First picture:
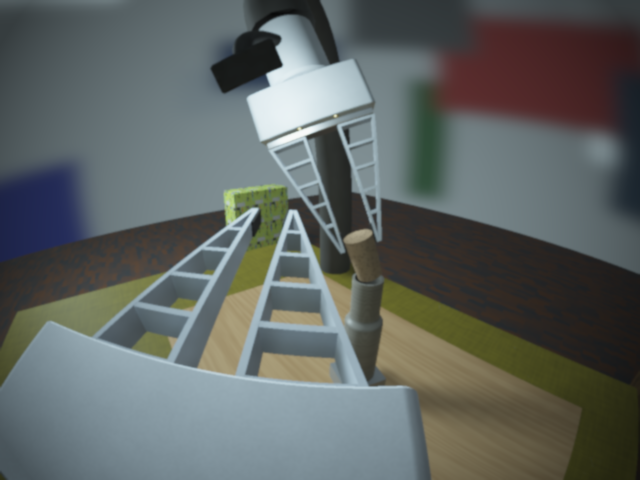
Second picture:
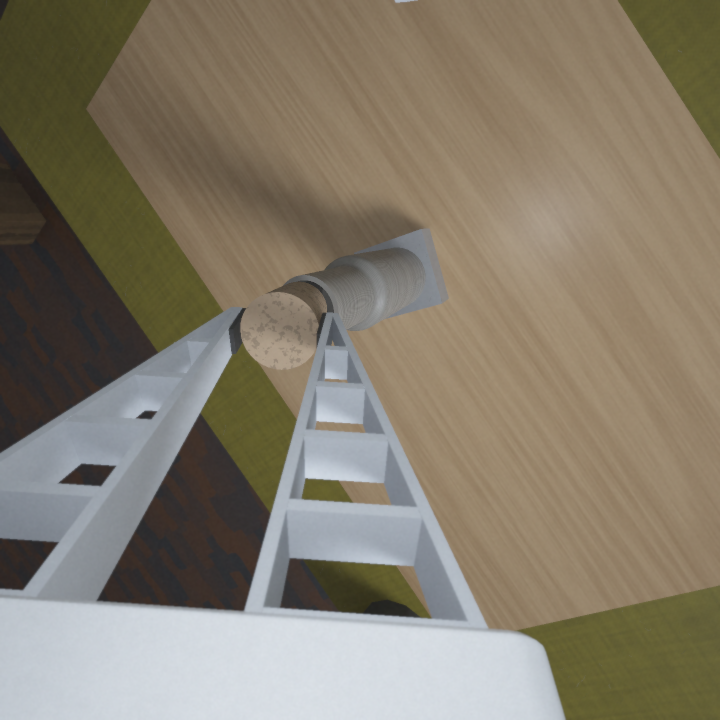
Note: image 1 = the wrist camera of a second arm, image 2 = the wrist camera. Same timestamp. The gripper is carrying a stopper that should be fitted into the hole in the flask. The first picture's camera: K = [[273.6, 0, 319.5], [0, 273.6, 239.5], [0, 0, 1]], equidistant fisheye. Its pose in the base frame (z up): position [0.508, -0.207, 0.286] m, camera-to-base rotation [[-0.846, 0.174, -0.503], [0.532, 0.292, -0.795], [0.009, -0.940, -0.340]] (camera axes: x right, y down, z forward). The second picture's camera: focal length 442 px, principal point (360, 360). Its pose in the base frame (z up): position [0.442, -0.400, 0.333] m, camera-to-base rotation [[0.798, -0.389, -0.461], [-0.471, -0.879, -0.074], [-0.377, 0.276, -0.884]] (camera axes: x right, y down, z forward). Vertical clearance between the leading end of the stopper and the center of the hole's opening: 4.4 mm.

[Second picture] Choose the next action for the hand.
Tilt the stopper's back end 7.0° up in the image and 19.1° away from the camera, pivoting on its tip. Shift the stopper 1.6 mm down in the image and 0.5 mm toward the camera. Then push it straight in.
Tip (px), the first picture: (370, 274)
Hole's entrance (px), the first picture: (368, 278)
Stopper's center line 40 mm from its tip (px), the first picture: (358, 239)
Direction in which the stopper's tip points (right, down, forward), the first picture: [0.34, 0.88, 0.33]
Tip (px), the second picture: (299, 309)
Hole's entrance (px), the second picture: (306, 310)
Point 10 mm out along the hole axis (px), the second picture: (295, 314)
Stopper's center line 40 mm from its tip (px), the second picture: (281, 330)
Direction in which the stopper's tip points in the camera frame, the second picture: [0.03, -0.29, 0.96]
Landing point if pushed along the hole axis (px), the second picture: (304, 307)
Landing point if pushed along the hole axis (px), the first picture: (369, 278)
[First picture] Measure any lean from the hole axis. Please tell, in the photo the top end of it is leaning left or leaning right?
left
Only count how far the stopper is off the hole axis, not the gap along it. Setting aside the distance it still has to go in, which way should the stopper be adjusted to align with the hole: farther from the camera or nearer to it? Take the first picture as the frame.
Farther
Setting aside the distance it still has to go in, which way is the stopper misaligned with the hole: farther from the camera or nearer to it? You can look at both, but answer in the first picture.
Nearer
